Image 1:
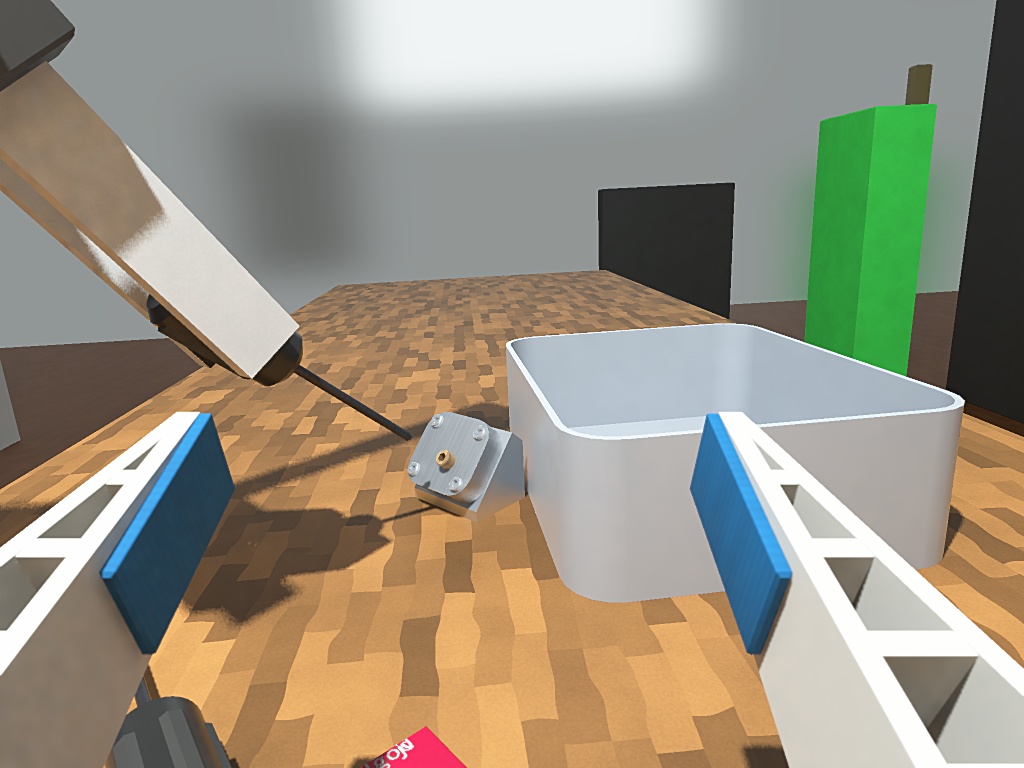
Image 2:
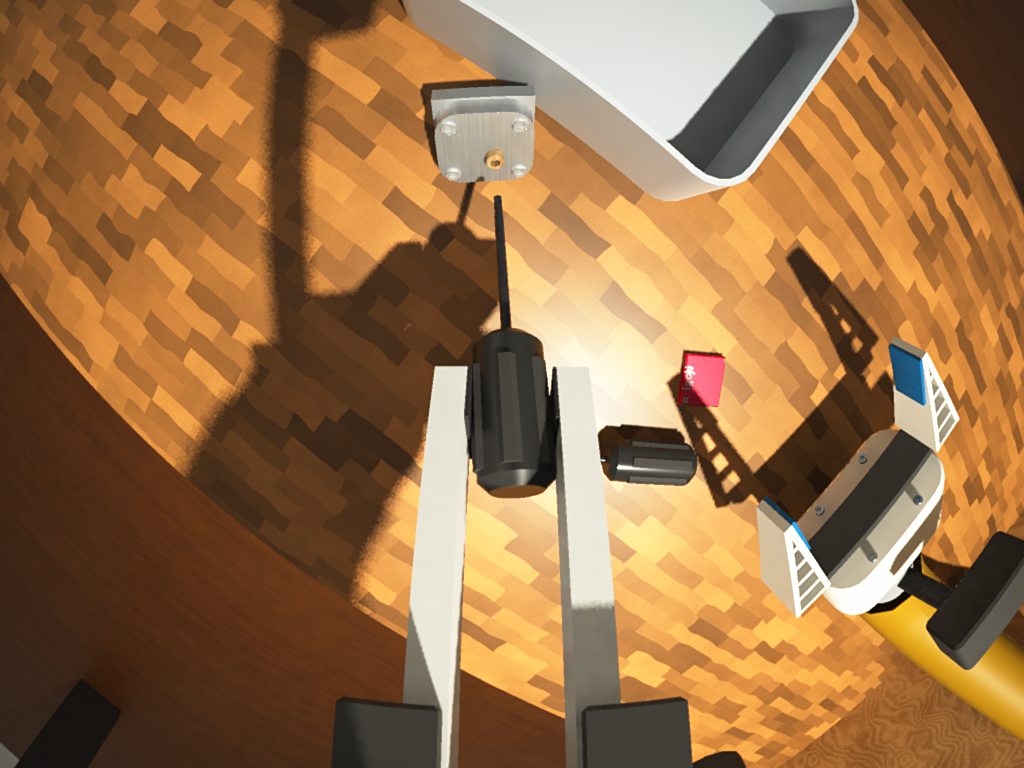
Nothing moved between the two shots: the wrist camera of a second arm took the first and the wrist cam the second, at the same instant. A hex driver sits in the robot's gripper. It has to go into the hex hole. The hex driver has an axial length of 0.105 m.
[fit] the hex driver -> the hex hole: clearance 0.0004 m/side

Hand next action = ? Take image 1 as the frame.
It's lined up and straight, so guide it straight in.

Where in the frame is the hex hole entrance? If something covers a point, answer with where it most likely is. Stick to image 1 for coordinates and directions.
(441, 457)

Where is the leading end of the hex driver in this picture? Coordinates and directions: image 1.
(409, 437)

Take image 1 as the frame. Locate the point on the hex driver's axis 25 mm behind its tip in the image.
(364, 410)

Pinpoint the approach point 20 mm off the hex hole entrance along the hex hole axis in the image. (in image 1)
(410, 437)

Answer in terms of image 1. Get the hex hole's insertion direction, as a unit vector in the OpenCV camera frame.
[0.56, 0.46, 0.69]

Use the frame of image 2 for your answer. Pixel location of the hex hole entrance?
(495, 163)

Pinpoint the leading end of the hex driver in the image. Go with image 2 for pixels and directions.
(497, 197)

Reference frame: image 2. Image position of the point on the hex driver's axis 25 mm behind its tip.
(500, 248)

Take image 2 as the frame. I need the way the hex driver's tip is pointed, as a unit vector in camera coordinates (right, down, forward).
[-0.06, -0.90, 0.44]

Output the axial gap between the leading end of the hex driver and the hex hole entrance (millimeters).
20 mm

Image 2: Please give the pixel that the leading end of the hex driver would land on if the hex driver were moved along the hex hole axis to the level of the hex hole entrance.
(495, 163)

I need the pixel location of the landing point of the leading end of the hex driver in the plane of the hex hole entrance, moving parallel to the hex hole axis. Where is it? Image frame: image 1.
(441, 457)

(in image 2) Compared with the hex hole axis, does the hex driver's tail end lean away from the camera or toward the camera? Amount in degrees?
0 degrees
